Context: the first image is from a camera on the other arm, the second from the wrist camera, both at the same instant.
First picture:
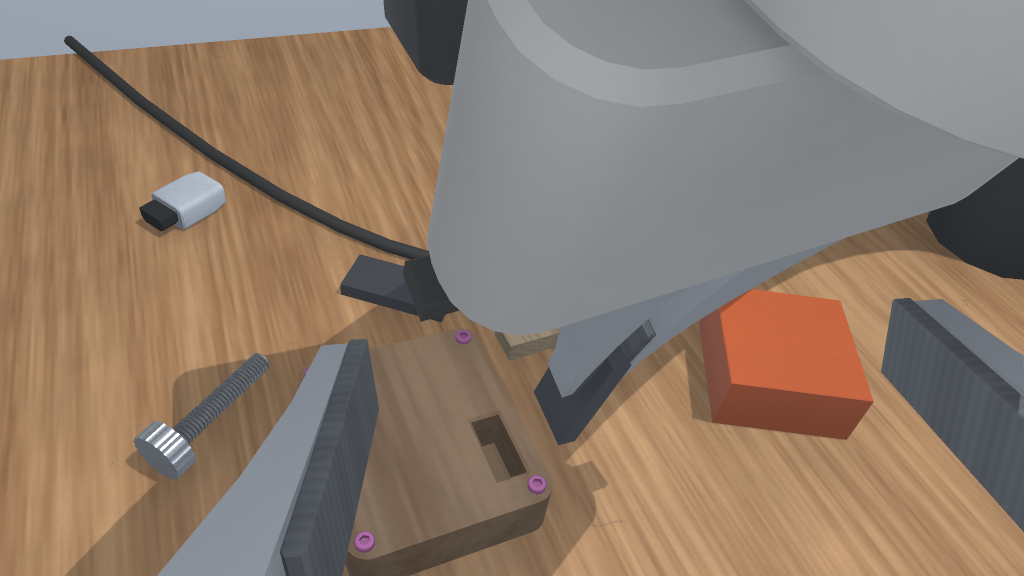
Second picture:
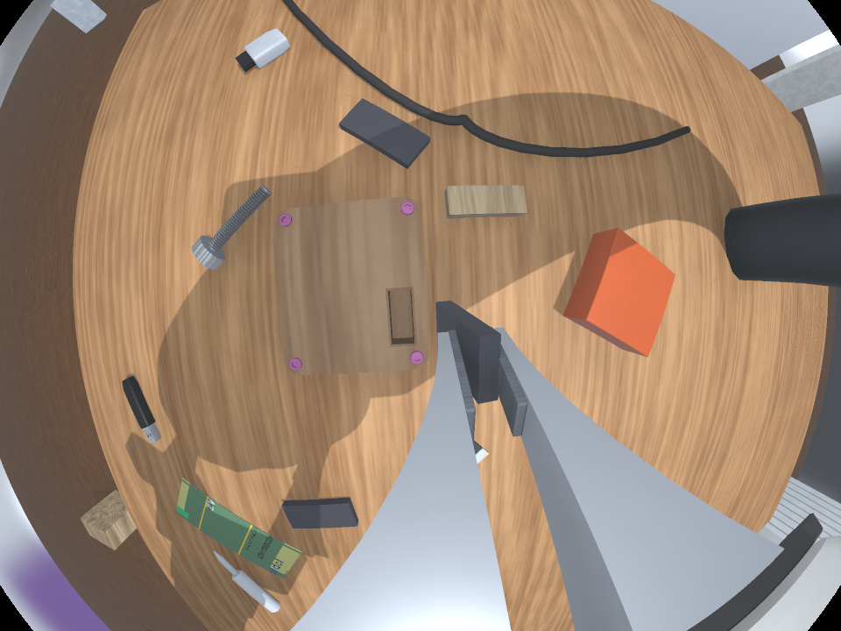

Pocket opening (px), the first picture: [498, 444]
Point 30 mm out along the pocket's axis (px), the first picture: [507, 389]
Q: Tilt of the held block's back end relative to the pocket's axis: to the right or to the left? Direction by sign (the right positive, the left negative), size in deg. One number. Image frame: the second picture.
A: 8
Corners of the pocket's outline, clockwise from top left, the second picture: [387, 290], [411, 289], [414, 343], [391, 345]
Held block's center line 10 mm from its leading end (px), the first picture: [564, 400]
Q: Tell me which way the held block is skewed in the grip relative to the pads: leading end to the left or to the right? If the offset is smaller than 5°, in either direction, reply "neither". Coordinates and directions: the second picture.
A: Left
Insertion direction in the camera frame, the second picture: [-0.06, -0.09, 0.99]
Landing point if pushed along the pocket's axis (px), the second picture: [440, 322]
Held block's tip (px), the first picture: [553, 416]
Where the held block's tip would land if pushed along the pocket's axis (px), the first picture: [548, 438]
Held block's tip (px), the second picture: [444, 325]
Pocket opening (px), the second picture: [401, 317]
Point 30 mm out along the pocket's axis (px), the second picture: [401, 325]
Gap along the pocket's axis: 13 mm
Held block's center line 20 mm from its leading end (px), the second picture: [460, 341]
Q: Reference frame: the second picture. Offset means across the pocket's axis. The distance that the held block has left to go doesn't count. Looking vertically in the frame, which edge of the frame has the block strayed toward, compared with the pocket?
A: The bottom edge
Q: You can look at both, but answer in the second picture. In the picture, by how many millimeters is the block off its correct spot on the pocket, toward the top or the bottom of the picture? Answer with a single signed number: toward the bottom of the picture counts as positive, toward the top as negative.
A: +2 mm
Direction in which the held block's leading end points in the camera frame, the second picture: [-0.20, -0.24, 0.95]
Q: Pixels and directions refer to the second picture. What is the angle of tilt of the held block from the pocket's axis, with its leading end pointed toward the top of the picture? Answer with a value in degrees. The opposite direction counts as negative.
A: 9
